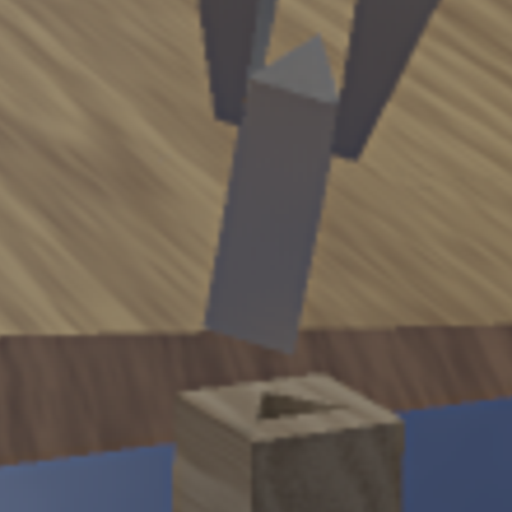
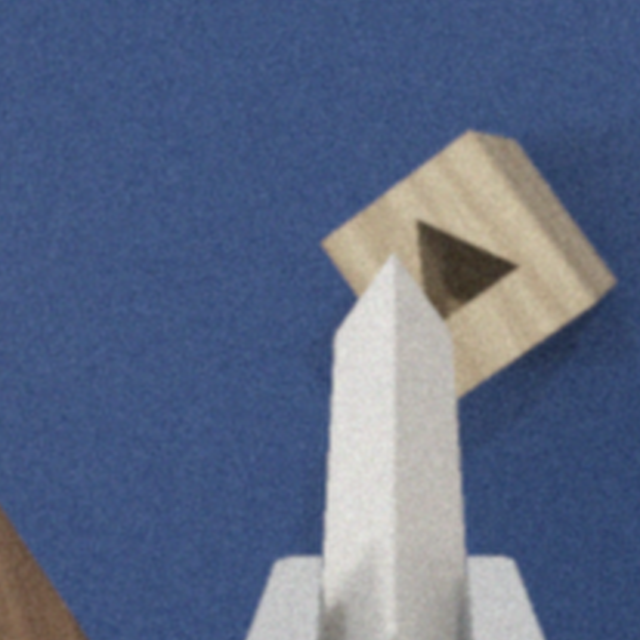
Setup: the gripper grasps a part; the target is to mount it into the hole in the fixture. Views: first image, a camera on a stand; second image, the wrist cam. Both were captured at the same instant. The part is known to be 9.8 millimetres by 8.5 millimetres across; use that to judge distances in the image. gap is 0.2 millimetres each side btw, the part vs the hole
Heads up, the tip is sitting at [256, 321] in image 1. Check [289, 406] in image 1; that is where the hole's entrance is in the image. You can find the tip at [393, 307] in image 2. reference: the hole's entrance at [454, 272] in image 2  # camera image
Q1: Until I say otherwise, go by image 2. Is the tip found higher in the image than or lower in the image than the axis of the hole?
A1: lower

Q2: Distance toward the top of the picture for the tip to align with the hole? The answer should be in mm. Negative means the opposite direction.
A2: +2

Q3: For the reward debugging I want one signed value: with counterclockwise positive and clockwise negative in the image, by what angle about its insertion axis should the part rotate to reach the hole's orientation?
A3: 40°

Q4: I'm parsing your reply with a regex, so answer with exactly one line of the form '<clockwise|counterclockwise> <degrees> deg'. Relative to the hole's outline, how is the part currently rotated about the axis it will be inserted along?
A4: clockwise 40 deg

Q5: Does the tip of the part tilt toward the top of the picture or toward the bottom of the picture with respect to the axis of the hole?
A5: up

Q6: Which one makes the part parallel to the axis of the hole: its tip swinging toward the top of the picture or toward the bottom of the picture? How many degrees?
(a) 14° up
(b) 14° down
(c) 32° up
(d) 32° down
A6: d

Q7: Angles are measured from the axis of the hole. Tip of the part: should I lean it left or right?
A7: Right.

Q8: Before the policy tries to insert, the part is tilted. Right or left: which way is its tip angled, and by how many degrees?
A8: Left, 12 degrees

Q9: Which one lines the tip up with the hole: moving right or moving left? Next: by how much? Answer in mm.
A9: right, 3 mm

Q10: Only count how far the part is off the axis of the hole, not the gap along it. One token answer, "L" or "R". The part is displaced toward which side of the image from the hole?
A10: L
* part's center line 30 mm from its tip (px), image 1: [292, 128]
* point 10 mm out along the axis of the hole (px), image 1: [291, 313]
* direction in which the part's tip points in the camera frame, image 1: [-0.20, 0.73, 0.65]
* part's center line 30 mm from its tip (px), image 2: [394, 586]
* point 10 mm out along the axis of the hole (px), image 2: [430, 280]
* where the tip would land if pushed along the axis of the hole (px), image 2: [419, 297]
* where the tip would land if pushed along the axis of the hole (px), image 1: [254, 411]

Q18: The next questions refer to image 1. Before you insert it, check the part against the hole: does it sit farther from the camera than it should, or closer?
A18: Closer

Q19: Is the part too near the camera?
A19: Yes
